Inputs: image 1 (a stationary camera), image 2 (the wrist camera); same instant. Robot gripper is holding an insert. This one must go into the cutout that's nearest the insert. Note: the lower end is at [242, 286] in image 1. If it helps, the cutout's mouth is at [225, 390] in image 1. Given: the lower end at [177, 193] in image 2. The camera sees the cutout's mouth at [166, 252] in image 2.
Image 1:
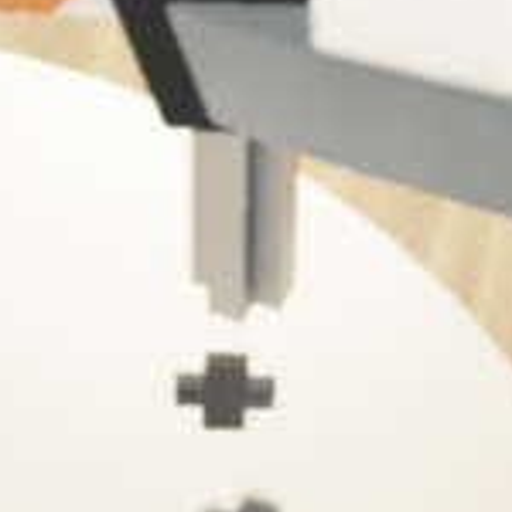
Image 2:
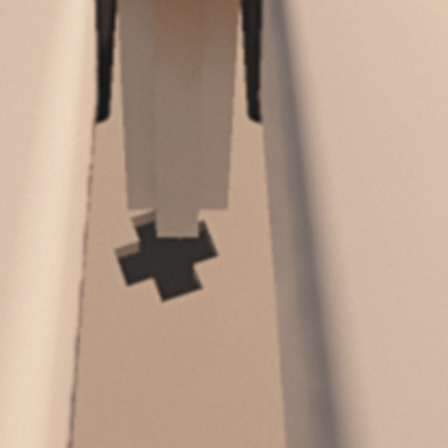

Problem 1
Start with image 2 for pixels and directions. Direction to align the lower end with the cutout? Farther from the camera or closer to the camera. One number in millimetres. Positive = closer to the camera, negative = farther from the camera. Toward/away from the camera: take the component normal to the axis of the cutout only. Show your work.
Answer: Image 2: lower end at [177, 193], cutout at [166, 252]
Image 1: lower end at [242, 286], cutout at [225, 390]
Let g be the gap along the axis, d the offset away from image 2's camera, and s the offset to the right in image 2
s ≈ 1.4 mm
In image 2 it looks 6.5 mm out along the axis: 0.44 g + 0.9 d - 0.01 s = 6.5
In image 1 it looks 11.9 mm out along the axis: 0.64 g + 0.28 d + 0.72 s = 11.9
Solving: g = 17.6 mm, d = -1.4 mm
Answer: -1.4

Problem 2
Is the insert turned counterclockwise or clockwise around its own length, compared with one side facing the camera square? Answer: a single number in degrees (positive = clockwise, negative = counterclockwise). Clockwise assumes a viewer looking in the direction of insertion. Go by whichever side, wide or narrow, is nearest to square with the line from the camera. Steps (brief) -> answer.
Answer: Across its lower end, its midline runs from [127, 193] to [227, 193]
Square to the camera, that would run from [127, 193] to [227, 193]
So it's rolled about 0°
Answer: 0

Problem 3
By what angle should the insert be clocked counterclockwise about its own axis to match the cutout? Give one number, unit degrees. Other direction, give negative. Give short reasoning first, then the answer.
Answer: Across its lower end, its midline runs from [127, 193] to [227, 193]
Matched to the cutout, that would run from [130, 208] to [223, 178]
So it's rolled about 20° clockwise
Answer: 20

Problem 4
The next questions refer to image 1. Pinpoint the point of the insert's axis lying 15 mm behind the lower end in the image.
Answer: [244, 196]

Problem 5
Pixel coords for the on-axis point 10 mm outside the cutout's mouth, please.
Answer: [225, 335]

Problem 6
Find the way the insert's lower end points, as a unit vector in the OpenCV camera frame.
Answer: [-0.05, 0.49, 0.87]

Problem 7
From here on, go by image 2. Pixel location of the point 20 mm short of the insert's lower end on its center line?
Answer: [177, 98]

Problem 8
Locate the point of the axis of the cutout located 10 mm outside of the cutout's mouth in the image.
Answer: [165, 214]

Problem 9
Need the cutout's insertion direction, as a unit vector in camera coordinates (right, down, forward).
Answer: [0.00, 0.64, 0.77]

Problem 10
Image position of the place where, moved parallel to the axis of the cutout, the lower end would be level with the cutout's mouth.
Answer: [177, 264]

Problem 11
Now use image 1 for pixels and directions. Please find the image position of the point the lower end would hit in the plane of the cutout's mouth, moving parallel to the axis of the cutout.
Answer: [241, 386]

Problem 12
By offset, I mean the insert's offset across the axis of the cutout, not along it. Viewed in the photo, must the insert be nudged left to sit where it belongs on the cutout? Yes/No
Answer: Yes

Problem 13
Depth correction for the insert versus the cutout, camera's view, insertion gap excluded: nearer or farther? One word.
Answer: nearer
